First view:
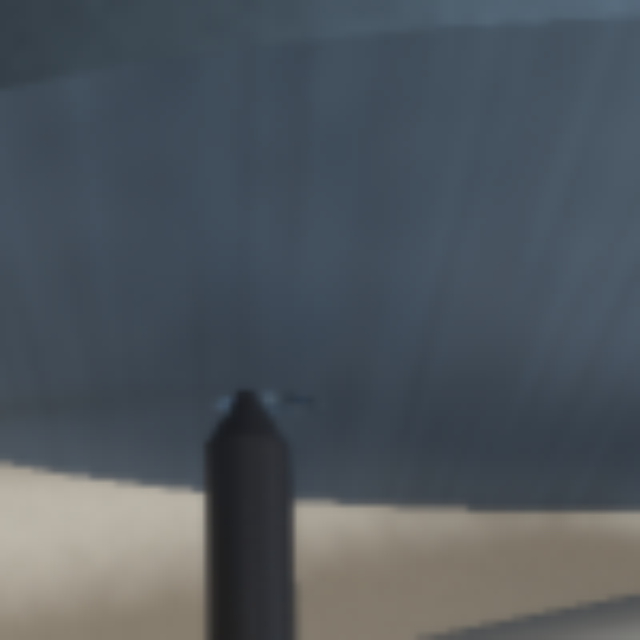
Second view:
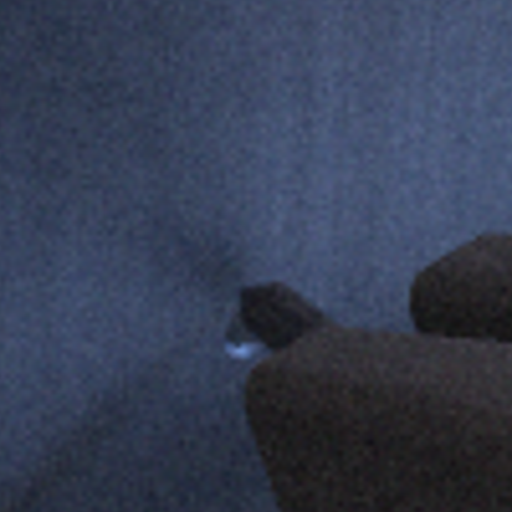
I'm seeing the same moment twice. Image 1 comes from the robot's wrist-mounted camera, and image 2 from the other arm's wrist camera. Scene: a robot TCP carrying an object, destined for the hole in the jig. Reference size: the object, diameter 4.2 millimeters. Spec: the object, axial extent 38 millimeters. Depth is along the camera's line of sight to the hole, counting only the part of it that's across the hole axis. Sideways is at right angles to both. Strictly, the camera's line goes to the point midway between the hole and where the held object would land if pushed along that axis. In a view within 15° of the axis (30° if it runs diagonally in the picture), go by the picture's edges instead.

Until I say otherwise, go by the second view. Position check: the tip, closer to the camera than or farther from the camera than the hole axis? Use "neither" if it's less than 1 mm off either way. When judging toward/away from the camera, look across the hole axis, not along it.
Closer
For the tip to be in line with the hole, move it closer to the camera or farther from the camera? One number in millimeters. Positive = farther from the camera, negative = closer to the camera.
3.8
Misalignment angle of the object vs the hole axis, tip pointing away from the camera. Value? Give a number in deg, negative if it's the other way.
5
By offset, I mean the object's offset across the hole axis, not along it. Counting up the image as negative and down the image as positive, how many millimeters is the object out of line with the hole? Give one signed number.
-1.1 mm
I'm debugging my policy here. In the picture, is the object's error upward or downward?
Upward
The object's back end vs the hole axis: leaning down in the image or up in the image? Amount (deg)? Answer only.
3 degrees up
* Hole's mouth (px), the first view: [270, 405]
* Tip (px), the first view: [246, 392]
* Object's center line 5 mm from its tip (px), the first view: [248, 504]
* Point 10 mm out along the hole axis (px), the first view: [275, 634]
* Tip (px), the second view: [244, 292]
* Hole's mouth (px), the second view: [255, 323]
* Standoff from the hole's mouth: 0.2 mm
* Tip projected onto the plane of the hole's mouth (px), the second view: [242, 290]
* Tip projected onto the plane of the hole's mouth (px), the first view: [246, 388]
